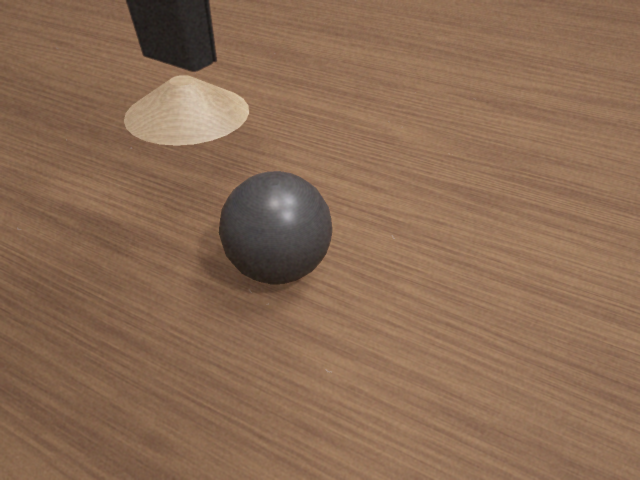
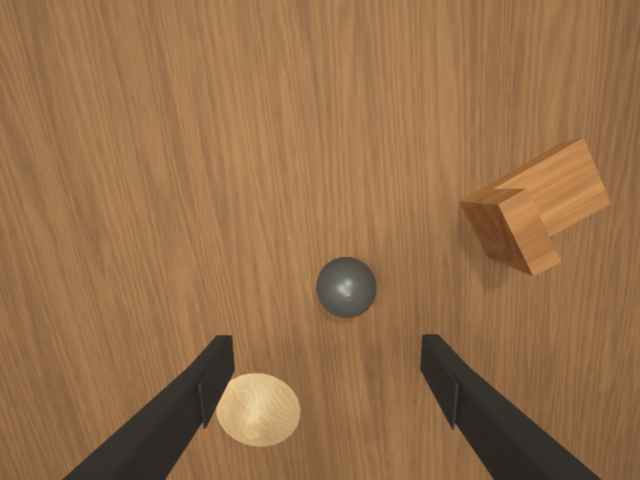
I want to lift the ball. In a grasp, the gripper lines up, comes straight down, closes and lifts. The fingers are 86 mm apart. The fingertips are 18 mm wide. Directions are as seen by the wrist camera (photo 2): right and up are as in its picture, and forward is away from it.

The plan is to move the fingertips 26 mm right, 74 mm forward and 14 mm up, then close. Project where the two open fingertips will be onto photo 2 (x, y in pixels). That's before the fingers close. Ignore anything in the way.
(301, 292) and (418, 291)

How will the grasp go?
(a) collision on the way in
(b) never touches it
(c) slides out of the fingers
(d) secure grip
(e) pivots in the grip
d

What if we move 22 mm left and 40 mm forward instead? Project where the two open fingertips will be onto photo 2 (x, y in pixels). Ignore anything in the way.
(219, 325) and (360, 324)

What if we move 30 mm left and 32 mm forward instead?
(201, 329) and (348, 328)
